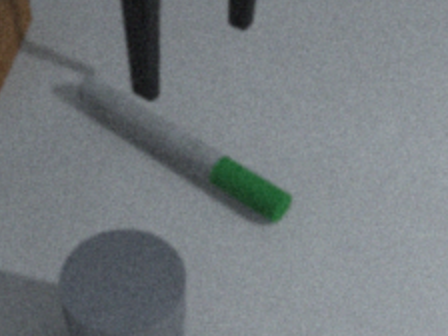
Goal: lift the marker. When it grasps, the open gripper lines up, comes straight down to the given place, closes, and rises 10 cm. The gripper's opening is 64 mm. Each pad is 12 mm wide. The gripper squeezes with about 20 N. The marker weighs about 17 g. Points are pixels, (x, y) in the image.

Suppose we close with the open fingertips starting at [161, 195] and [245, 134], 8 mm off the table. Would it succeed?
Yes
